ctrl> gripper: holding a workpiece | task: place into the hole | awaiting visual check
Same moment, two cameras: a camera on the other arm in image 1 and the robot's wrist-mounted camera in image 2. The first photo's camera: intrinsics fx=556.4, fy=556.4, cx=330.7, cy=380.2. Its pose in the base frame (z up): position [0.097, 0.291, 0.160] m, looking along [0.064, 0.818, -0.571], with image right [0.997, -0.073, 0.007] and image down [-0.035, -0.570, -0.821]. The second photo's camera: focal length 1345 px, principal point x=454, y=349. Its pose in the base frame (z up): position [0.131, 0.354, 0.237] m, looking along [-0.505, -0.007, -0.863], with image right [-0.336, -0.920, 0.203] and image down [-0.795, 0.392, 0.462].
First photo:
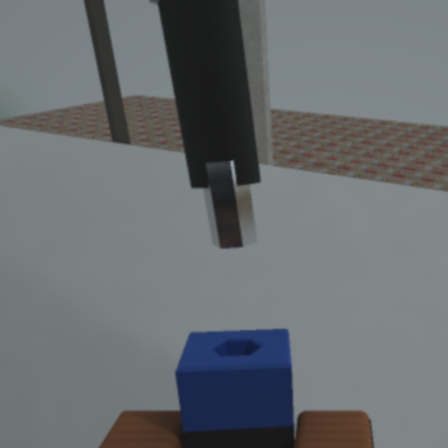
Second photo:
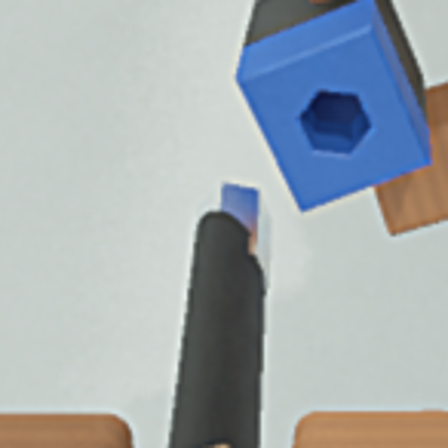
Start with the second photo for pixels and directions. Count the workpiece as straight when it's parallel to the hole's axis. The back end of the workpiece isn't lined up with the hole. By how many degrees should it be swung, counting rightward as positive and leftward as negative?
-2.9°

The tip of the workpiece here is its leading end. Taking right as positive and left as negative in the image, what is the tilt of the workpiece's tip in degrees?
-2.9°

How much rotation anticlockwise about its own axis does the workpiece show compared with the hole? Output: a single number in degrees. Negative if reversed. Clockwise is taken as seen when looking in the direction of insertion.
-6.5

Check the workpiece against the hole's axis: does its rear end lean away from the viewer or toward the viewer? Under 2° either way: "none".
away

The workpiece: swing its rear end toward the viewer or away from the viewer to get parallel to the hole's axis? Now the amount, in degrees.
toward, 3.1°

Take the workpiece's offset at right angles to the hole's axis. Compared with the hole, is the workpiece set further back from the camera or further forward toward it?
Further back

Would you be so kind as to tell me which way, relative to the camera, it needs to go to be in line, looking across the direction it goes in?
Toward the camera

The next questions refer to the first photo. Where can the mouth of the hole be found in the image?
x=236, y=346

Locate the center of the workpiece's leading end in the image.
x=235, y=243

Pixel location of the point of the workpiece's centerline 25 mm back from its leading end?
x=202, y=28

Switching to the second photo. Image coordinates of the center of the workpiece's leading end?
x=235, y=211

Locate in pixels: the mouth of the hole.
x=335, y=124

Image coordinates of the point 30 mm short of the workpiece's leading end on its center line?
x=216, y=438

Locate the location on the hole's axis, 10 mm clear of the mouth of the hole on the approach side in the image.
x=332, y=169

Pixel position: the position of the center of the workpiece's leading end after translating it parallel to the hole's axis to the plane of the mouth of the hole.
x=246, y=155

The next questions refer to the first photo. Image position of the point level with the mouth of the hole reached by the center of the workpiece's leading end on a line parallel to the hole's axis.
x=241, y=324

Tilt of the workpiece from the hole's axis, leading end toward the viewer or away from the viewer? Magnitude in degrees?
away, 0.5°
